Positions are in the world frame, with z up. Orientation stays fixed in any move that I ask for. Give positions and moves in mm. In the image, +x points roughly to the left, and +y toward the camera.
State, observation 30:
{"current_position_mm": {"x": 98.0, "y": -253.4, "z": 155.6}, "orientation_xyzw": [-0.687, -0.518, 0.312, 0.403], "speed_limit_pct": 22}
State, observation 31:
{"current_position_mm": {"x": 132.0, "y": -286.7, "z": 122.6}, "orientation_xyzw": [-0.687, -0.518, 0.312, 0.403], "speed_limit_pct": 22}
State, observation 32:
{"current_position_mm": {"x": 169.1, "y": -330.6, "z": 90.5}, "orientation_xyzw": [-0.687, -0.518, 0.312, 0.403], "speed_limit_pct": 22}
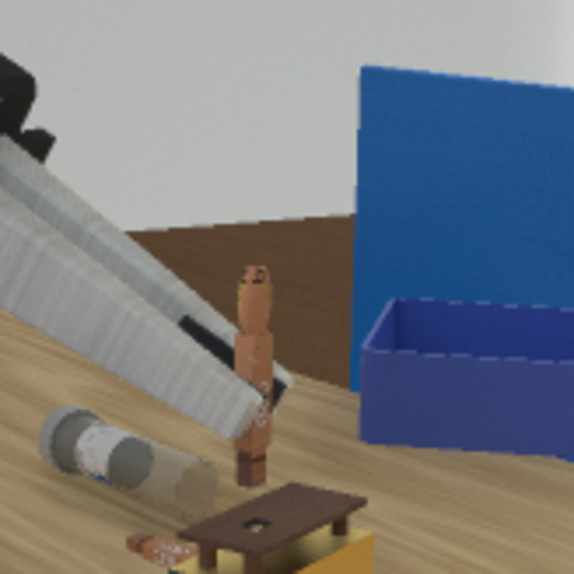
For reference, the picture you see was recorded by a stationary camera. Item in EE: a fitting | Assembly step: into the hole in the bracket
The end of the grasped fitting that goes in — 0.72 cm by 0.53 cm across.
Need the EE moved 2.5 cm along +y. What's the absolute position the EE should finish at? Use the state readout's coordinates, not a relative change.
{"x": 169.1, "y": -305.6, "z": 90.5}
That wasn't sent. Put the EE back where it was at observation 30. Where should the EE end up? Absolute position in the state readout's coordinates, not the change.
{"x": 98.0, "y": -253.4, "z": 155.6}
